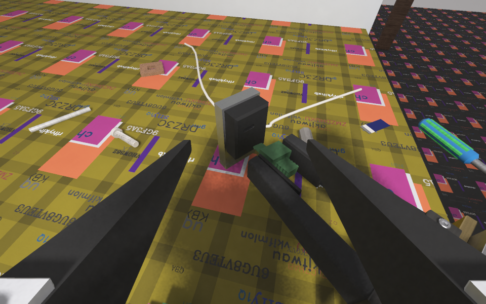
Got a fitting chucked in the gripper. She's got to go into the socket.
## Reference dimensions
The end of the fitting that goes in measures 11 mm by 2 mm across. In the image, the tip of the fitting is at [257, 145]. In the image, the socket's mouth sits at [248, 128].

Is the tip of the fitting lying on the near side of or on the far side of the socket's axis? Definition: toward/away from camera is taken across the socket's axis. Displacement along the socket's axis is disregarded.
Far side

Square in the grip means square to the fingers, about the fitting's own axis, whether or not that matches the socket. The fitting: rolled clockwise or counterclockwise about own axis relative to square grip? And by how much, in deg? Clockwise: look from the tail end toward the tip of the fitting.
Can't tell exactly from this view: probably between 22.0 degrees clockwise and 12.0 degrees counterclockwise. I'd look again from closer, or from another side.

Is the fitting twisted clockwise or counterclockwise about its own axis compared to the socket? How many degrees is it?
Unclear from this view: somewhere between 23.0 degrees clockwise and 11.0 degrees counterclockwise. I'd look again from closer, or from another side.

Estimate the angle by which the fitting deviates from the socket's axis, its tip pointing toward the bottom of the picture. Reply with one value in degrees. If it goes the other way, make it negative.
1.5

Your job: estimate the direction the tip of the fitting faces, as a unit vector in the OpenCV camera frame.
[-0.65, -0.56, 0.52]

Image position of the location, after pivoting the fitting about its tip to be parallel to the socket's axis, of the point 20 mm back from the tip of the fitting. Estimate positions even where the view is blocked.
[274, 159]

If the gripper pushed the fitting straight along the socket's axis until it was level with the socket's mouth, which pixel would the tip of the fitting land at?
[245, 135]
